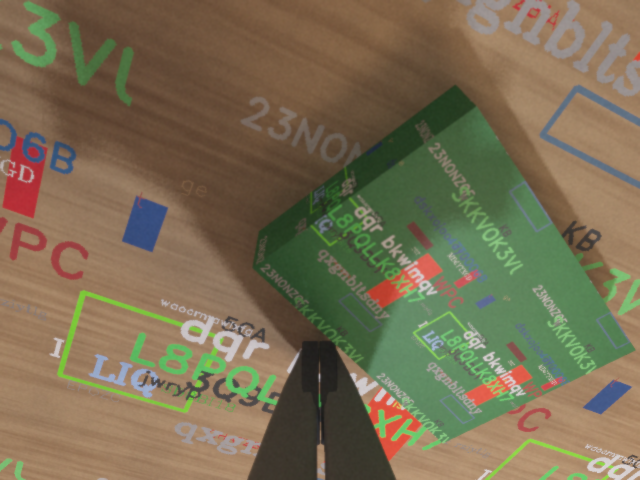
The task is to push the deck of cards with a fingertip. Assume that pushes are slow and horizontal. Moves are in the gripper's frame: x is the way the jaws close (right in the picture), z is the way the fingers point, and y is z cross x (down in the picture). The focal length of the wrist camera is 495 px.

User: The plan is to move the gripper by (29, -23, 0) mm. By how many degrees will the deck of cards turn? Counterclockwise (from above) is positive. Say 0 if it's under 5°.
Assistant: 0

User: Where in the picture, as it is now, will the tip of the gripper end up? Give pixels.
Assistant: (412, 303)

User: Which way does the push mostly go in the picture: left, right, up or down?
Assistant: right

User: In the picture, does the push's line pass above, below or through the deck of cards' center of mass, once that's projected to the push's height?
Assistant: Through it

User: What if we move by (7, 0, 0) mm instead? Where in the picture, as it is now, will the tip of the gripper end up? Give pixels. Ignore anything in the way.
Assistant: (340, 360)

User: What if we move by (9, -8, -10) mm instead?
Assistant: (348, 364)

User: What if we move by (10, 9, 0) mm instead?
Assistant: (349, 379)

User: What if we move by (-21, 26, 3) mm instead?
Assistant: (261, 406)
